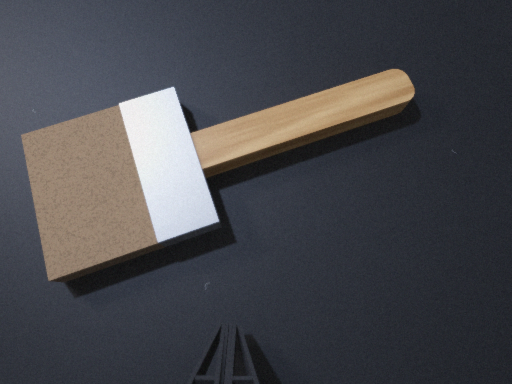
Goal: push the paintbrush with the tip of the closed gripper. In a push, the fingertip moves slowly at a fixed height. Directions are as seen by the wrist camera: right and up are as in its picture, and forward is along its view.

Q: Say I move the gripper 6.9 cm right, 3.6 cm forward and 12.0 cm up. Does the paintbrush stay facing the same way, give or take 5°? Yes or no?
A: No

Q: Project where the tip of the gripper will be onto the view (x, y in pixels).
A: (374, 60)

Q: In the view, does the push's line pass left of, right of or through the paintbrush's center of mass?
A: Right of it

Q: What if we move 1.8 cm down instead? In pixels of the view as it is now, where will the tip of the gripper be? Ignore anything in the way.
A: (229, 374)

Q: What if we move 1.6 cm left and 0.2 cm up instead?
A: (187, 324)

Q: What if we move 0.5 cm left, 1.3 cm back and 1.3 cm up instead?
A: (213, 306)
